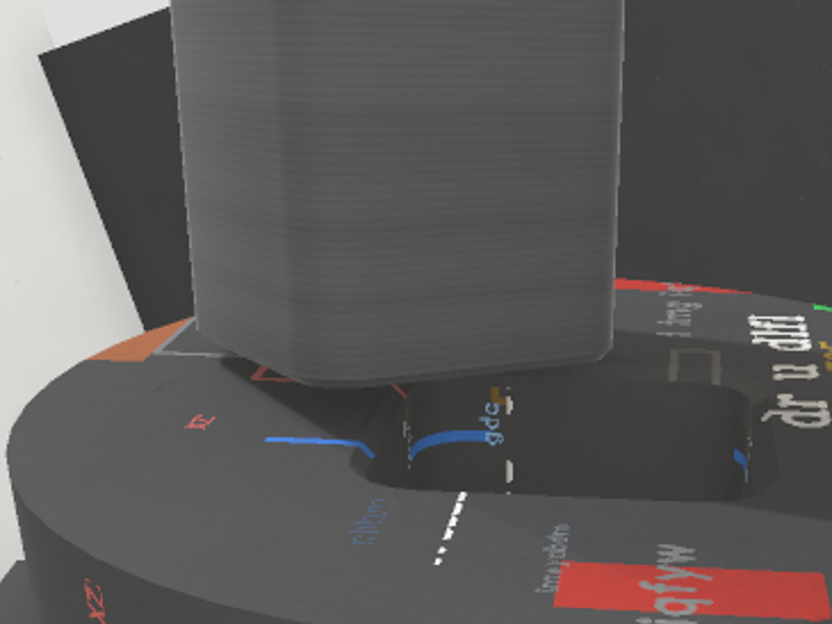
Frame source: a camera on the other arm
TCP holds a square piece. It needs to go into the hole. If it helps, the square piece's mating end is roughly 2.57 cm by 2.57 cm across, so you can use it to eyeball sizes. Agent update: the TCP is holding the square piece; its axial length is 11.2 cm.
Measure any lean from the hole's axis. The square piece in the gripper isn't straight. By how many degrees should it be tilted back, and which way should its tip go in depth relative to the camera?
6°, tip away from the camera
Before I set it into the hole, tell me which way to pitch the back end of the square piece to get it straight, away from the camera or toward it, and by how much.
Toward the camera by 6°
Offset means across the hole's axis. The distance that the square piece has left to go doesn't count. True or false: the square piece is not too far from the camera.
False
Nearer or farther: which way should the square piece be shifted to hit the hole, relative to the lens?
Nearer
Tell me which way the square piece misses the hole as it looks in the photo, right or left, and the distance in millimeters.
Left, 12.5 millimeters
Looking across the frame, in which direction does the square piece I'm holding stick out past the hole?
To the left.
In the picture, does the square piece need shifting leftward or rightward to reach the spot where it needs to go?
It needs shifting rightward.
